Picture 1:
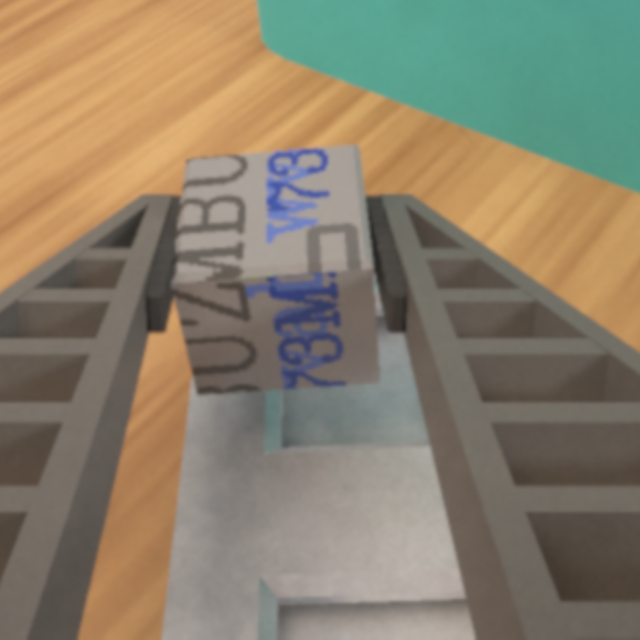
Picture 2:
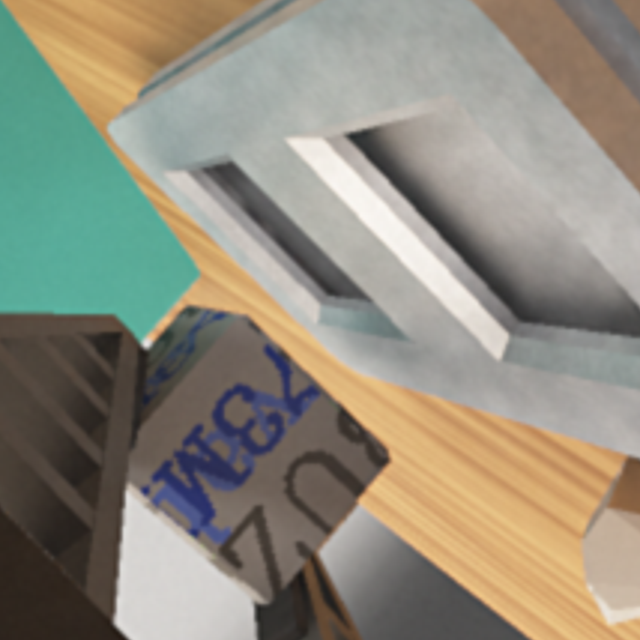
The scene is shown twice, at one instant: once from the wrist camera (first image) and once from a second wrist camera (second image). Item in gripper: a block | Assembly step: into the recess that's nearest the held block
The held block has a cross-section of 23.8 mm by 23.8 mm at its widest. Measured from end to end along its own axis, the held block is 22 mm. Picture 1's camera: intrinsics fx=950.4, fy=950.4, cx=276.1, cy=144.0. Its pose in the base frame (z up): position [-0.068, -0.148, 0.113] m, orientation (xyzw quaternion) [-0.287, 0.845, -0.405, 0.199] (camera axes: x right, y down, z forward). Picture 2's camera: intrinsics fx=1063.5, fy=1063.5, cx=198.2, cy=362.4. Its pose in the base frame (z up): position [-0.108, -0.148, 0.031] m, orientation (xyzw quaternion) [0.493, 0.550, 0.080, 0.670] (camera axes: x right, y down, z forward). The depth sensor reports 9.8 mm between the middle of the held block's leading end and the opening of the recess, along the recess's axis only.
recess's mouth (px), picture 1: (365, 364)
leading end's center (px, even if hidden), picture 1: (288, 325)
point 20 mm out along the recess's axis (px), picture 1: (358, 265)
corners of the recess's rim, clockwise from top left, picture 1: (282, 307), (440, 297), (462, 431), (279, 440)
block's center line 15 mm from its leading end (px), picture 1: (276, 246)
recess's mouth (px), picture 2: (278, 250)
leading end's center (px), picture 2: (286, 372)
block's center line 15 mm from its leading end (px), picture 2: (202, 468)
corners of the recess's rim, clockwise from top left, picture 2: (177, 181), (235, 169), (394, 329), (312, 314)
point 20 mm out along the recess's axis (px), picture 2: (165, 379)
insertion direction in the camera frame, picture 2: [0.66, -0.75, 0.09]
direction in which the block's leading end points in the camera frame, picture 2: [0.66, -0.75, 0.09]
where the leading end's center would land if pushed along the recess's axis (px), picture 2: (339, 310)
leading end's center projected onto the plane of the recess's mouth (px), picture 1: (294, 371)
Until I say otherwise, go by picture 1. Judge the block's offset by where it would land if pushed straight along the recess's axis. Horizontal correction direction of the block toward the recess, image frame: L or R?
R
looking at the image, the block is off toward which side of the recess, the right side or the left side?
the left side
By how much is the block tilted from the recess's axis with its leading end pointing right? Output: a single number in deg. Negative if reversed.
0
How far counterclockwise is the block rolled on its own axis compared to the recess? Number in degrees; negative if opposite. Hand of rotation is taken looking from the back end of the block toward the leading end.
+1
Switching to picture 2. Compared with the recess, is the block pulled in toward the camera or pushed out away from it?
Pushed out
